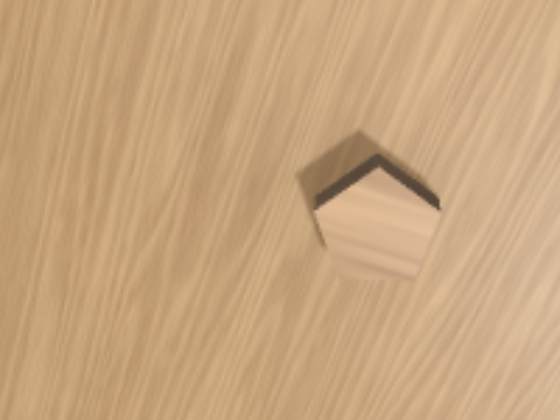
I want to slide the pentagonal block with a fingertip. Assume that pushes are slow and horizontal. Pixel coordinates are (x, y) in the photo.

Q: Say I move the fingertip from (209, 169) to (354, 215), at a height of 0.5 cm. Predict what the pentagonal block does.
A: It slides along with almost no turn.
